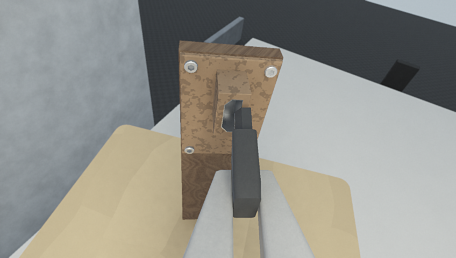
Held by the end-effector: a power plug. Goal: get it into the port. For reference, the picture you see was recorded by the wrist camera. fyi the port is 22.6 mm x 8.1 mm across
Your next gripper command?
Swing the power plug's tail end 5 deg right and 8 deg towards the camera, pivoting on its leading end. Turn it 7 deg clockwise, as seen from its tail end. Shift the power plug 5.1 mm left. Then guide it straight in.
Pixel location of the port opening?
(231, 116)
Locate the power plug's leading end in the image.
(241, 120)
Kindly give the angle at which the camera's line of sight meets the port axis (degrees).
45 deg
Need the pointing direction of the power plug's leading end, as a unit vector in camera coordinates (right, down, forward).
[-0.01, -0.82, 0.57]
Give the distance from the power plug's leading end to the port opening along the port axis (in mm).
3.7 mm
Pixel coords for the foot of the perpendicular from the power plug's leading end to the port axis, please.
(231, 121)
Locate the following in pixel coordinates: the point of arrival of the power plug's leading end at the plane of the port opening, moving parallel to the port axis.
(240, 115)
